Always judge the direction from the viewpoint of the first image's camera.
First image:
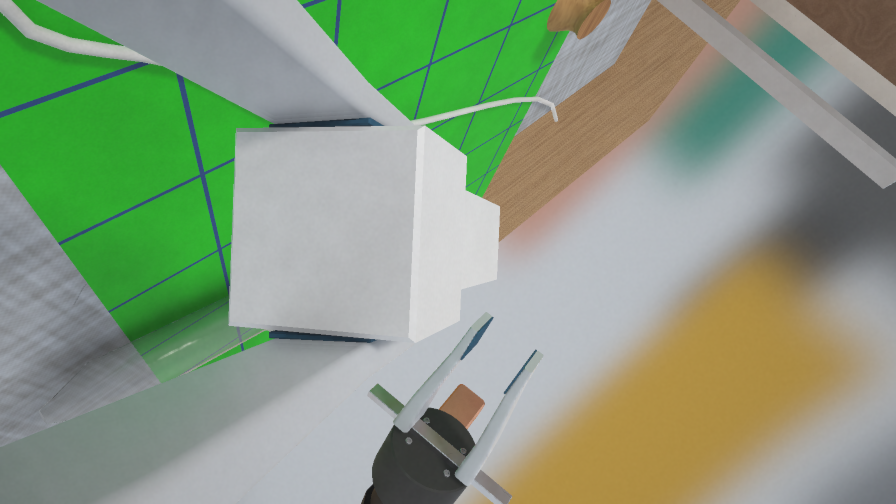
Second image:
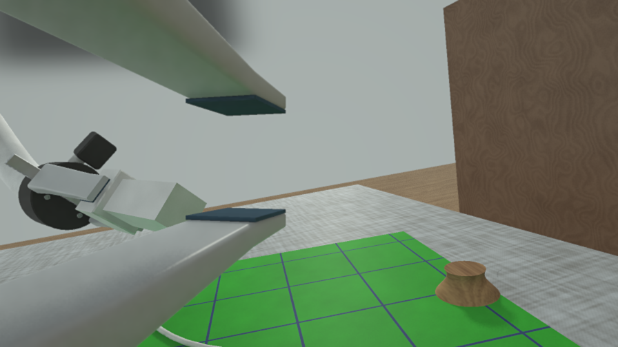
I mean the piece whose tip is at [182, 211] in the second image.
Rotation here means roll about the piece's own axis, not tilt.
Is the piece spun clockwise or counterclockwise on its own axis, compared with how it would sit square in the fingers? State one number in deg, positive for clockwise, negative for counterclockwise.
3

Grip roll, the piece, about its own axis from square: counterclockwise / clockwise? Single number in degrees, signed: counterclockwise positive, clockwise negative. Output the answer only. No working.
-3
